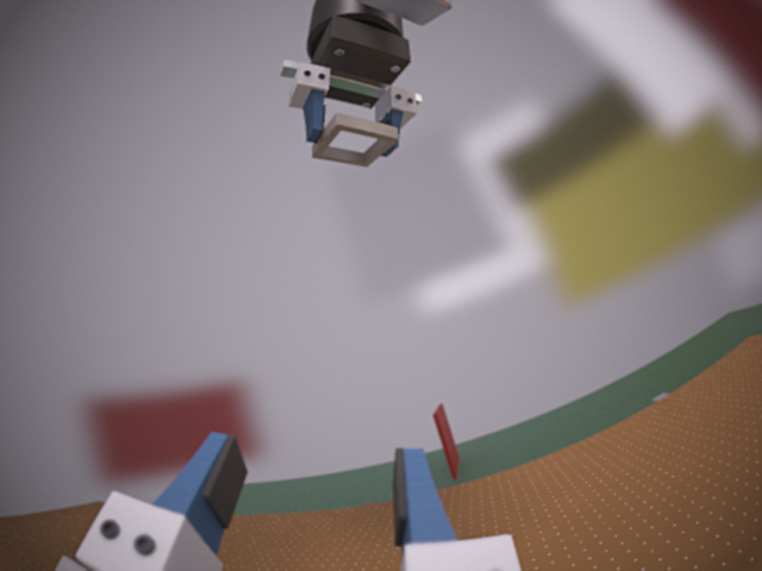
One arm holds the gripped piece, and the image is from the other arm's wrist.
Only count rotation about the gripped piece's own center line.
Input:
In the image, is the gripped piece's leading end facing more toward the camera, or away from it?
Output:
toward
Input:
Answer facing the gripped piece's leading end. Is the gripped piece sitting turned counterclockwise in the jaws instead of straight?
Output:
no
